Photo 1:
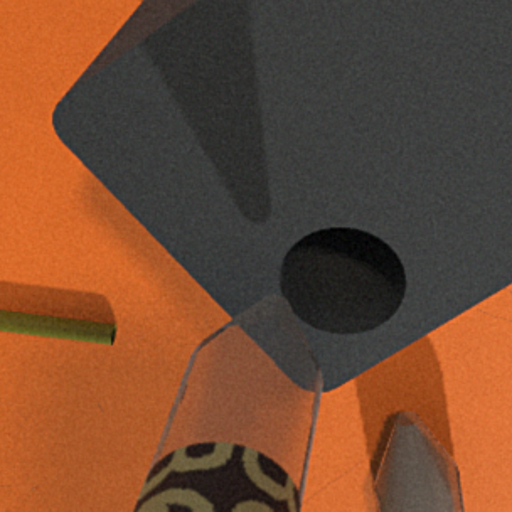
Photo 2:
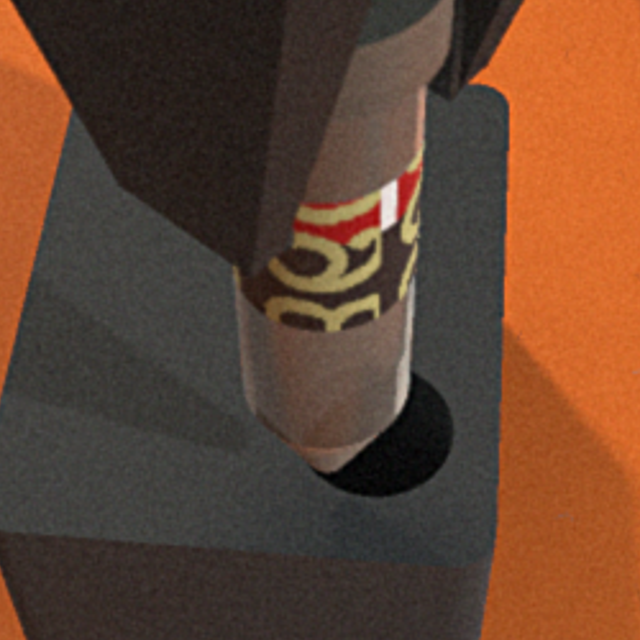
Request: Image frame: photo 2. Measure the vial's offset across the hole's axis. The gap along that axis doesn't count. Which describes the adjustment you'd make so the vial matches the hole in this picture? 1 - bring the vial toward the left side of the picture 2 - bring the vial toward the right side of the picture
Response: 2

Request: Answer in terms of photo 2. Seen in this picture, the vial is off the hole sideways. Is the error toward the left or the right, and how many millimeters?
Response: Toward the left, 5.8 mm

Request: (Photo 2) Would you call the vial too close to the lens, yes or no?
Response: Yes

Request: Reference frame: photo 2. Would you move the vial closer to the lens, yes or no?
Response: No

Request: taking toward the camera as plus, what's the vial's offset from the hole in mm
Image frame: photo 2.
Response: +7.6 mm
